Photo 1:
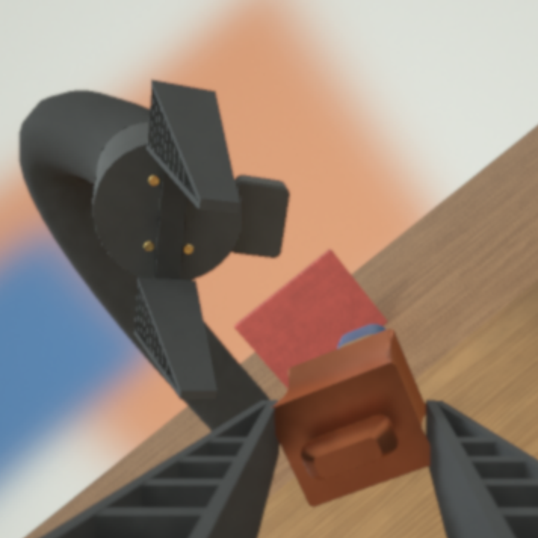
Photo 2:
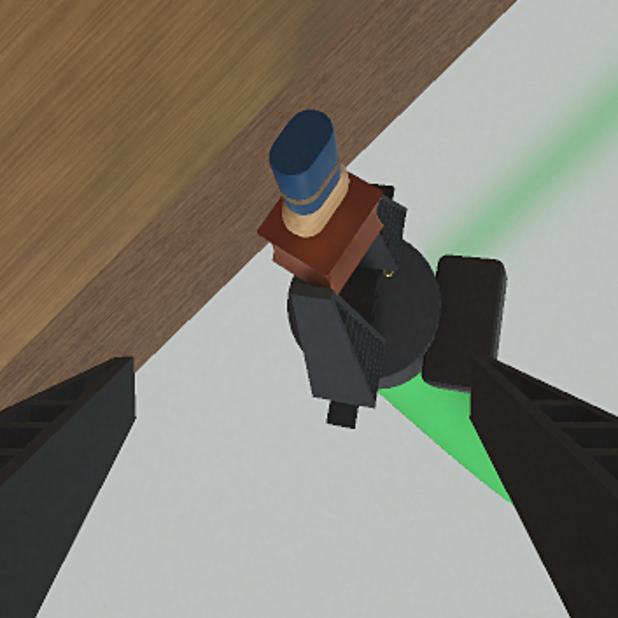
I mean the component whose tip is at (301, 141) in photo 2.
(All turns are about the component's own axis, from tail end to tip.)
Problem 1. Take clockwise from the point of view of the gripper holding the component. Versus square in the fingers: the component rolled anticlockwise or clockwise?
anticlockwise

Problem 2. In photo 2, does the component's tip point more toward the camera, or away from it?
toward
